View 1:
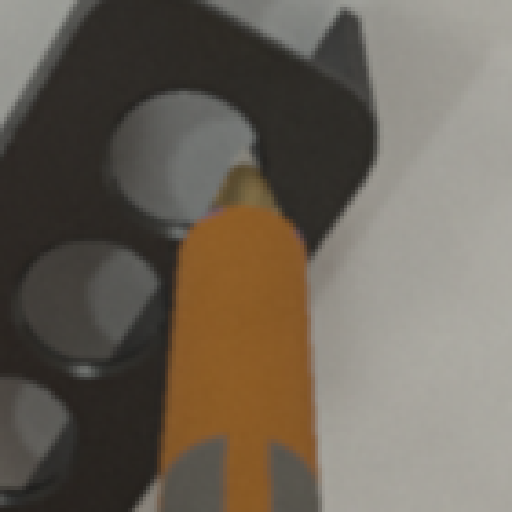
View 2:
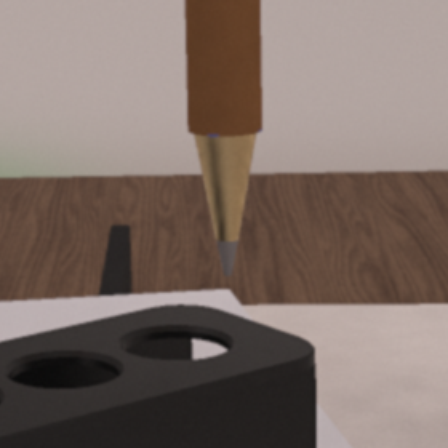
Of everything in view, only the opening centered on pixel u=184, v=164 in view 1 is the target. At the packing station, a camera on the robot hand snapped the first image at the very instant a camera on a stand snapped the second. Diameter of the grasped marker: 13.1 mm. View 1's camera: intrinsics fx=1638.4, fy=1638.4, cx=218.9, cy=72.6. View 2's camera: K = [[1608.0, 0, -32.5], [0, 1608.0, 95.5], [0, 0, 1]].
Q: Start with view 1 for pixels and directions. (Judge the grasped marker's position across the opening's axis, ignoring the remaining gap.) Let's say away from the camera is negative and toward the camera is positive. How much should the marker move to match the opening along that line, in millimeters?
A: -7 mm

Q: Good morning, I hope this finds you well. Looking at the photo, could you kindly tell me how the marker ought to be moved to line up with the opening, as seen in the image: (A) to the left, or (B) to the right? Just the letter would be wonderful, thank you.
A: A

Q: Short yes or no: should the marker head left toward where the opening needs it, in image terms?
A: Yes
